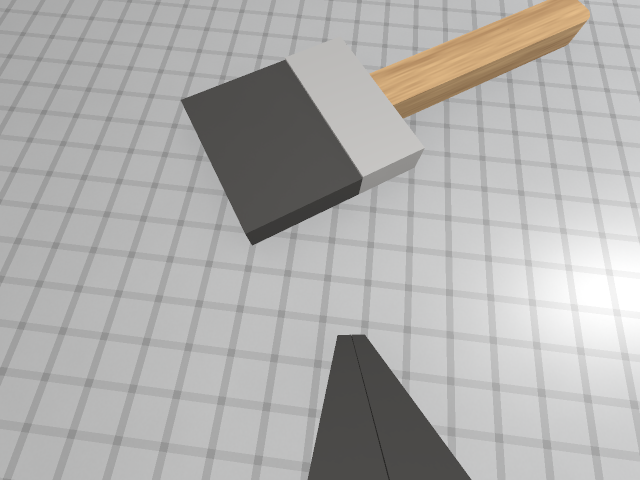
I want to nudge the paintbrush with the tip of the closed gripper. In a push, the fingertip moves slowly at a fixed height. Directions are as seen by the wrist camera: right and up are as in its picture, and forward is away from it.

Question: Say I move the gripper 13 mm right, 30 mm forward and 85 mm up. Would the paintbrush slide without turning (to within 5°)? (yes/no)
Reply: yes
